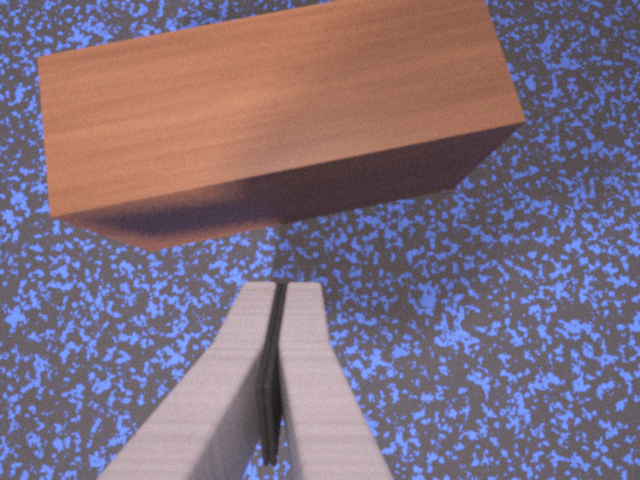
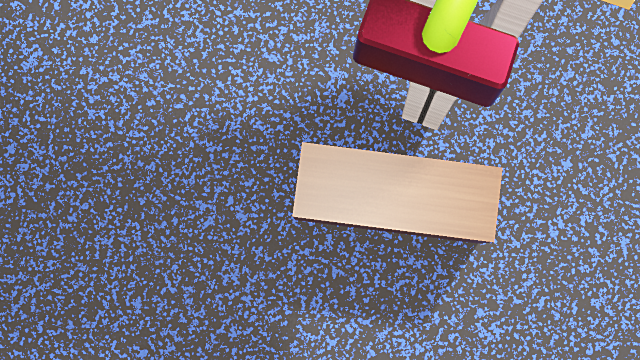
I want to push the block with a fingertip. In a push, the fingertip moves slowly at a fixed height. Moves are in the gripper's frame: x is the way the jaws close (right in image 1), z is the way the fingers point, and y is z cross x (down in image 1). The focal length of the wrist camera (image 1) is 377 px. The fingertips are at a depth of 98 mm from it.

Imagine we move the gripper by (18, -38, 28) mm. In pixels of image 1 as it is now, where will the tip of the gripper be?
(351, 146)

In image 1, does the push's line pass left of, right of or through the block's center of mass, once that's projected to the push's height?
Right of it

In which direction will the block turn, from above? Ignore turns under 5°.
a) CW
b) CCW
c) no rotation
b
